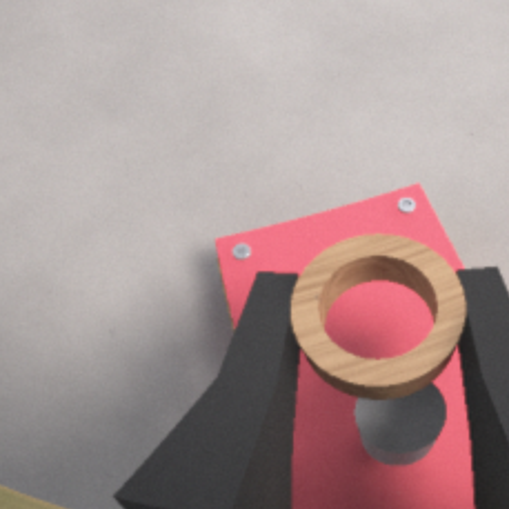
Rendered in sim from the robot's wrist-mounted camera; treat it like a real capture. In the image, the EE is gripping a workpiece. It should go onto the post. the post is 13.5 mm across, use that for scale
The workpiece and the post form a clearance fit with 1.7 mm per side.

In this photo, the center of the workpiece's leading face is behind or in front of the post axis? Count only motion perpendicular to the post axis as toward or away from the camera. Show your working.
Leading end at (379, 327), post at (401, 411)
Gap along the axis ≈ 1.6 mm
Pushed straight on, it lands at (379, 330)
Its miss has a component of 81.1 px away from the viewer
Scale that way ≈ 5.87 px/mm
Offset = 81.1 / 5.87 = 13.8 mm
=> behind
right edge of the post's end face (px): (447, 410)
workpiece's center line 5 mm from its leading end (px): (378, 316)
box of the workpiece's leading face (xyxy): [300, 260, 458, 400]
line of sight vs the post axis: 11°
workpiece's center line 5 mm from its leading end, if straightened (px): (378, 316)
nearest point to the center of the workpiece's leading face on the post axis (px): (401, 409)
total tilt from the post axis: 1°
